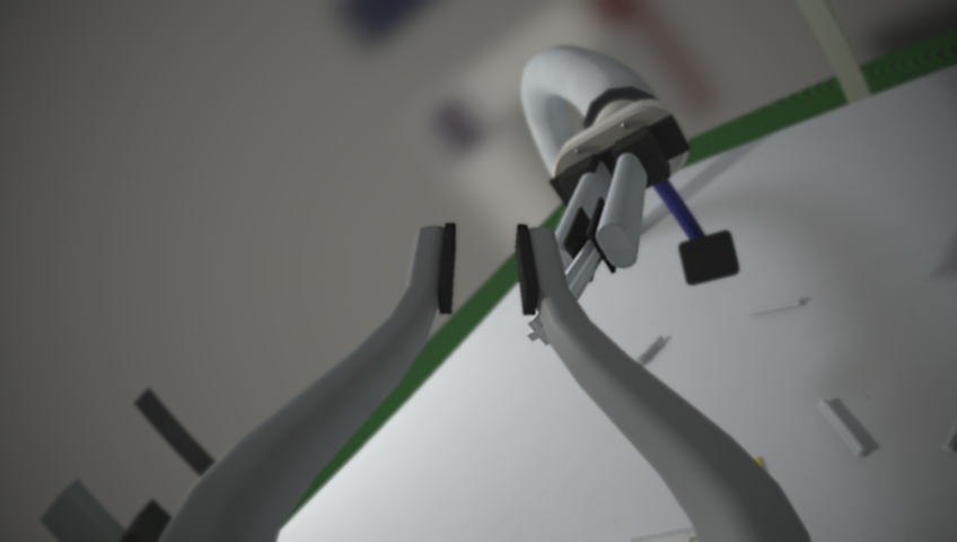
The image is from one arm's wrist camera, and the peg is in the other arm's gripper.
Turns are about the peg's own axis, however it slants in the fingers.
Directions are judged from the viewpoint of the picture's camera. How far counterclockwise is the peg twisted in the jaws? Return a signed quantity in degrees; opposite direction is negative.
+10

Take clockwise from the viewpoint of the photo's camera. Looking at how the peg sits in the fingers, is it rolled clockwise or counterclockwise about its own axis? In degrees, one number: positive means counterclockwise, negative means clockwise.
+10

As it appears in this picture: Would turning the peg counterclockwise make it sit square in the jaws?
No

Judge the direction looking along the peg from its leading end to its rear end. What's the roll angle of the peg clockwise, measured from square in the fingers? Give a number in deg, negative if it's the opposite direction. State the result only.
-10
